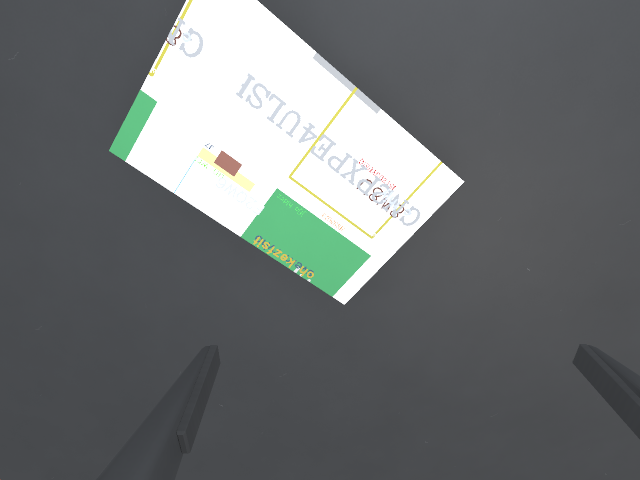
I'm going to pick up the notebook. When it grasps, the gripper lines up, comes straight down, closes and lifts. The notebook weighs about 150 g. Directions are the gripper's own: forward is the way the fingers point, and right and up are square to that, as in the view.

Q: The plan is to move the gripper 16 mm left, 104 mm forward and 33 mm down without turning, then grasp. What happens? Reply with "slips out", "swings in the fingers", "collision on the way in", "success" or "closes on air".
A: slips out

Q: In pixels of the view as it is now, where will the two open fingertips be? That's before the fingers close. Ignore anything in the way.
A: (242, 269) and (414, 269)

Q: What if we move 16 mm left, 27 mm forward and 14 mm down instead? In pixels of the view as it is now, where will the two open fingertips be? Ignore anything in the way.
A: (198, 330) and (472, 330)

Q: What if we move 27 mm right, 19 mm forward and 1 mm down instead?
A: (313, 315) and (616, 314)

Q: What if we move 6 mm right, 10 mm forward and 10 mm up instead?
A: (244, 304) and (584, 304)
